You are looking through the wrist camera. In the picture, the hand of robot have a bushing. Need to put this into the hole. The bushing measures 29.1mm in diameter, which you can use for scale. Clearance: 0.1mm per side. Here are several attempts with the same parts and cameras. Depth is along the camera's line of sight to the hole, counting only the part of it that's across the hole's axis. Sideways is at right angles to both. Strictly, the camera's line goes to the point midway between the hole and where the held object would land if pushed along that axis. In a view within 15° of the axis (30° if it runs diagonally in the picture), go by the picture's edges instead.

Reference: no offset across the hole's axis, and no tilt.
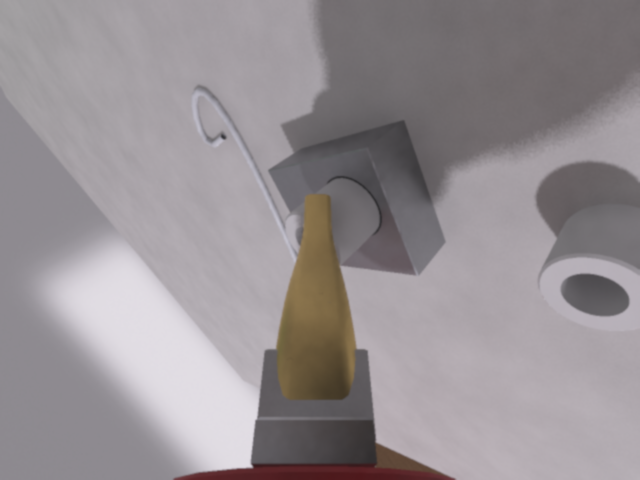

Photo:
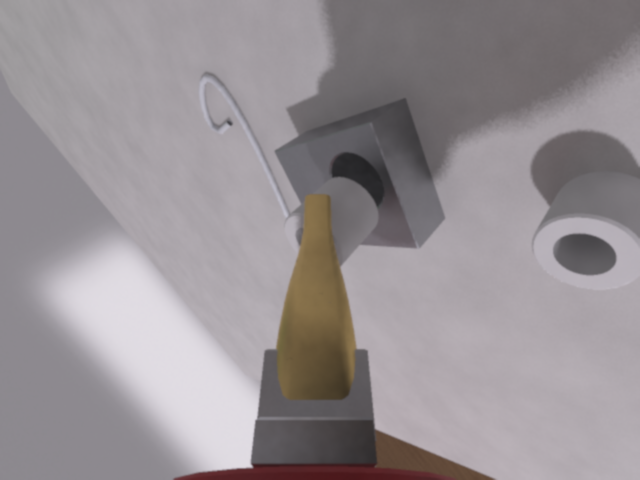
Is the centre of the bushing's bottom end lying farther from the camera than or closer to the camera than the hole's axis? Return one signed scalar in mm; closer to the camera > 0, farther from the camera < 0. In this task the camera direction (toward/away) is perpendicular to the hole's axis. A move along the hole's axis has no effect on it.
0.8
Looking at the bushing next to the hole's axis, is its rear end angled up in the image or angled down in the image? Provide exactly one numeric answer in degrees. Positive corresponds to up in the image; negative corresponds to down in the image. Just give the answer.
-3
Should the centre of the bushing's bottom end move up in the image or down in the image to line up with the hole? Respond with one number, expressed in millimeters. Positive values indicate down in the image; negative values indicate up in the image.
-6.0
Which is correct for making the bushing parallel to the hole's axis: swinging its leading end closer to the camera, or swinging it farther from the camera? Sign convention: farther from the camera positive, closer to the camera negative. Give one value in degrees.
-2
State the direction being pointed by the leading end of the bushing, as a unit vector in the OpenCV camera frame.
[0.59, -0.60, 0.54]

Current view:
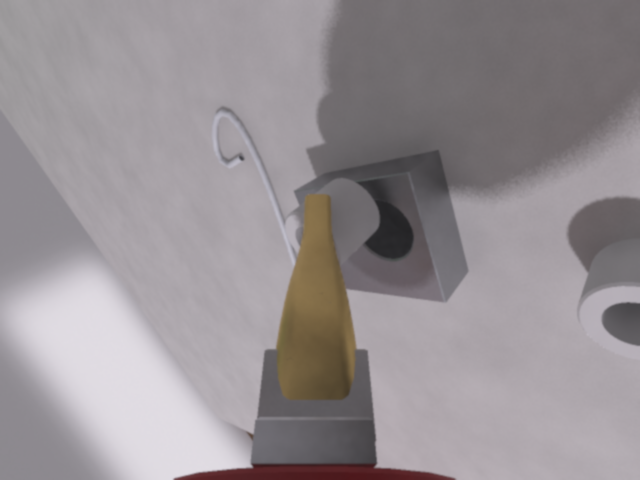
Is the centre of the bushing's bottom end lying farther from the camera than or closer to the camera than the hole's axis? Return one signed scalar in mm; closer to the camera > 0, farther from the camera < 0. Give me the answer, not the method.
-0.8
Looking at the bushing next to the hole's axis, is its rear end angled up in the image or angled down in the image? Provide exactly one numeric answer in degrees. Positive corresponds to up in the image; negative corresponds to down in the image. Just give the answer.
-4
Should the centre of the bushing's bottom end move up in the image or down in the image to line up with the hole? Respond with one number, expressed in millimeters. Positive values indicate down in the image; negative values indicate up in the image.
16.3
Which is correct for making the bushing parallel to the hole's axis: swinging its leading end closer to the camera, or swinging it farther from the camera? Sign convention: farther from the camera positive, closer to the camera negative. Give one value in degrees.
6
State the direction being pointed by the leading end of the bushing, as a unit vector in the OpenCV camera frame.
[0.64, -0.57, 0.51]

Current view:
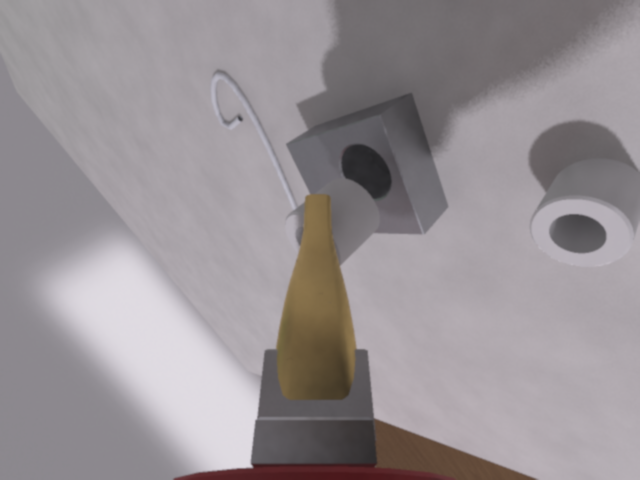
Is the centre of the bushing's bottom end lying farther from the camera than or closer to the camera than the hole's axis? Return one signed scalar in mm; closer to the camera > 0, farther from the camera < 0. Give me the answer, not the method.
5.8
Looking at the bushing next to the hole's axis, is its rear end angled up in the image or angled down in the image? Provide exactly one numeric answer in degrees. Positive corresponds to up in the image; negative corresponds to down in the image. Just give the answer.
0
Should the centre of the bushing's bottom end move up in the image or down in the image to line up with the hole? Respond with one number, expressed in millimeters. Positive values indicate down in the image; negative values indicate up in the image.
-8.3
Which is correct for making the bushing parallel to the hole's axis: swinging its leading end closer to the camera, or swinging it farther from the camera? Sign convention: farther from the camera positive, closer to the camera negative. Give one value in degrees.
0
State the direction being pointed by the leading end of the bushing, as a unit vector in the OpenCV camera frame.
[0.64, -0.57, 0.51]

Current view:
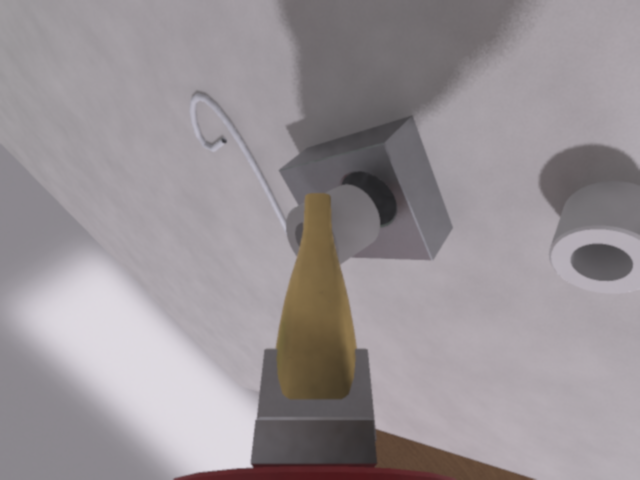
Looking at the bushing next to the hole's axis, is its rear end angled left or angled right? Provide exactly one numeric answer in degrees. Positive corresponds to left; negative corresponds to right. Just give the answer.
13
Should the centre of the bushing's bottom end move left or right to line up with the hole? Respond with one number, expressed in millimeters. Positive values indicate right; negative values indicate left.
-0.1
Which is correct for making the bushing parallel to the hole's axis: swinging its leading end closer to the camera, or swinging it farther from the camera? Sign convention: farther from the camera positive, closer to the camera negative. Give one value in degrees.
-6
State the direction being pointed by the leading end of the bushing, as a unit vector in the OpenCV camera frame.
[0.68, -0.40, 0.61]

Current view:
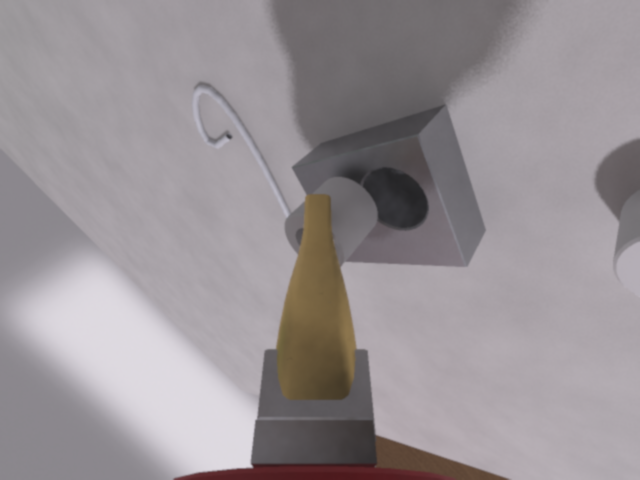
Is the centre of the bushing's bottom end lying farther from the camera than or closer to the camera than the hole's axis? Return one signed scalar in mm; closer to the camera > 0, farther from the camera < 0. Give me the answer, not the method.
-14.2
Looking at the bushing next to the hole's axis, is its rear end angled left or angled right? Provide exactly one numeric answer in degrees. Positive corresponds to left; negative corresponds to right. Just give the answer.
0
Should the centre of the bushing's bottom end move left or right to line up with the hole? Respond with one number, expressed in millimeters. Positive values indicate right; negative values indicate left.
12.7
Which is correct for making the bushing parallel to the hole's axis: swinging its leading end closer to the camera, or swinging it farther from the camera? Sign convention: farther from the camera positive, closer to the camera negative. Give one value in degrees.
0
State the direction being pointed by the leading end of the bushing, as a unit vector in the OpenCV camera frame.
[0.57, -0.61, 0.55]

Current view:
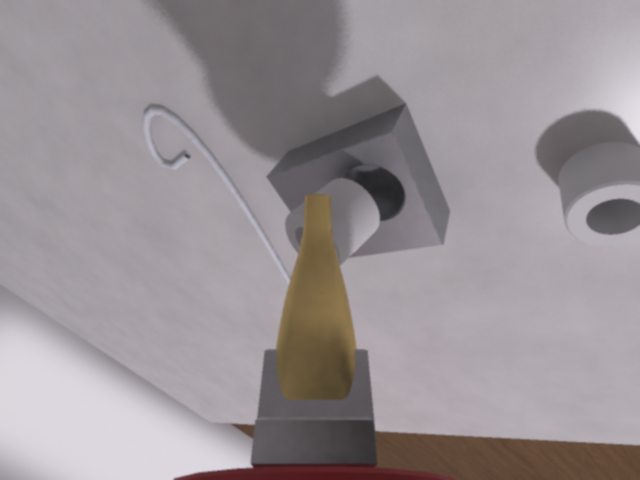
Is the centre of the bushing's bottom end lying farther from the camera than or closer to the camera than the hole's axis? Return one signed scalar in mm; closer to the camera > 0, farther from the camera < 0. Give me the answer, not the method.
-2.9
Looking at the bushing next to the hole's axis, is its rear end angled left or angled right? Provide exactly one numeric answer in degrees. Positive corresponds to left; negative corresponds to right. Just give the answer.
17
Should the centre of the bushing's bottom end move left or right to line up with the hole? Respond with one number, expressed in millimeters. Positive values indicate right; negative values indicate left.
5.1
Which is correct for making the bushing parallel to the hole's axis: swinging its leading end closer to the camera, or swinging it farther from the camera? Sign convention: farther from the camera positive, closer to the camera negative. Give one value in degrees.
7
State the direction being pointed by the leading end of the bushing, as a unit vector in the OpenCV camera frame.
[0.64, -0.57, 0.51]

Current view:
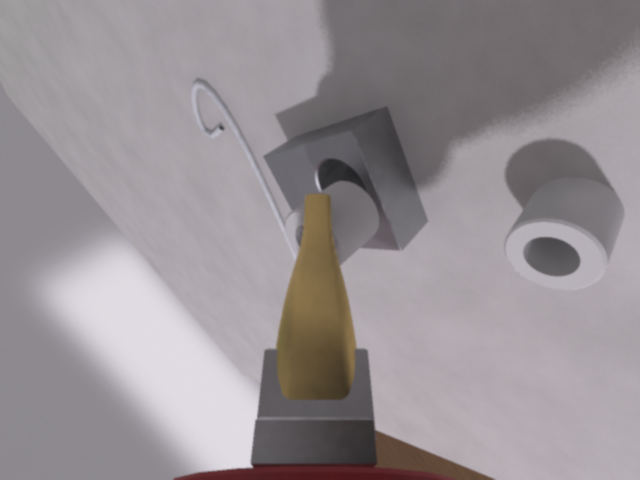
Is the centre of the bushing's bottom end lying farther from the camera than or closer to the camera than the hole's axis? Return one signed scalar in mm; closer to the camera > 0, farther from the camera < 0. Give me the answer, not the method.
7.4
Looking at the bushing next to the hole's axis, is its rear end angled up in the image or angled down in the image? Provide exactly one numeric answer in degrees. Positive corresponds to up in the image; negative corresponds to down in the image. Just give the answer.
3
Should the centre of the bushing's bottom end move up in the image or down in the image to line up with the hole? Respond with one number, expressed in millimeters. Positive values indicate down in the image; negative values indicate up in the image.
-11.2
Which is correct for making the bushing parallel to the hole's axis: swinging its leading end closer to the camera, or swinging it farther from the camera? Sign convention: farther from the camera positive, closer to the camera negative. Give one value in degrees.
-5
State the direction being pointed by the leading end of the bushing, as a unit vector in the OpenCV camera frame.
[0.63, -0.50, 0.59]
